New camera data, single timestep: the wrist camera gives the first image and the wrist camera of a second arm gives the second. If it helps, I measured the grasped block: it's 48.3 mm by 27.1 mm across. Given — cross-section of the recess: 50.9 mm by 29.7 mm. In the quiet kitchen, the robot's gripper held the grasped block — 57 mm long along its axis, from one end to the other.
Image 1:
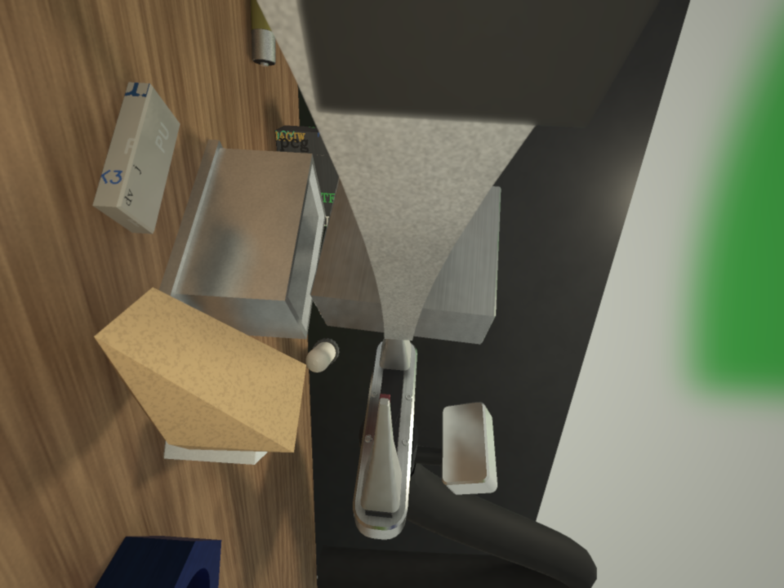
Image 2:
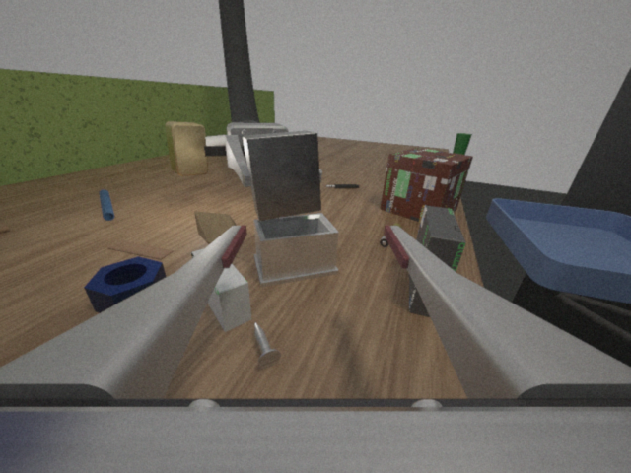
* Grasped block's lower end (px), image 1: (332,250)
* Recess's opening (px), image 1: (309,249)
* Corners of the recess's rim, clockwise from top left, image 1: (312,171), (323,217), (306,324), (290,293)
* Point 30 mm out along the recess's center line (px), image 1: (386,254)
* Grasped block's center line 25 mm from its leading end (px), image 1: (400,257)
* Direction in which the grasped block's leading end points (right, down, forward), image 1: [-0.99, -0.11, 0.10]
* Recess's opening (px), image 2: (294,225)
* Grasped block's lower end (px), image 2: (287,210)
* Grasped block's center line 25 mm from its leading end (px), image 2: (284,179)
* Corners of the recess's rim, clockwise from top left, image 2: (260,221), (318,215), (331,230), (265,237)
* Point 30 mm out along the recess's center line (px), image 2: (295,189)
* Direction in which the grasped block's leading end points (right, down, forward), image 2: [0.06, 0.90, 0.43]
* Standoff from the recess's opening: 1.04 cm
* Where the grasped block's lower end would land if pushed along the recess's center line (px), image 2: (287,222)
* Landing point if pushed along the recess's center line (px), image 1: (304,249)
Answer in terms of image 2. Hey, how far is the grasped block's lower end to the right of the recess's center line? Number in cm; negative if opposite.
-0.58
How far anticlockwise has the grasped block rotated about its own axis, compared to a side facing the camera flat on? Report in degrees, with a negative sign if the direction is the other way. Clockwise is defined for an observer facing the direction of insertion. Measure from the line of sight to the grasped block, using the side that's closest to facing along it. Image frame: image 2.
11
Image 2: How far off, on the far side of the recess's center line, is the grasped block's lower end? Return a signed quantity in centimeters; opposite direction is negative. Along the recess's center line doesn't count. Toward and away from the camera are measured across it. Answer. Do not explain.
0.62
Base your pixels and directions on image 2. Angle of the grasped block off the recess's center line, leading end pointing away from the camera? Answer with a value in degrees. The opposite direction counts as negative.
-2
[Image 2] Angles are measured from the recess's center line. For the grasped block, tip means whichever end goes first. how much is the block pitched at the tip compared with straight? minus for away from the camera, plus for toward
+2°
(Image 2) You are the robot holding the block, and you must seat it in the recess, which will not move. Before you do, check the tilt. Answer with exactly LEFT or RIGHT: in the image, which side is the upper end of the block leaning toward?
LEFT
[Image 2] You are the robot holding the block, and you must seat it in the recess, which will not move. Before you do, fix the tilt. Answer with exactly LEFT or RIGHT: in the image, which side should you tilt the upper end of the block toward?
RIGHT
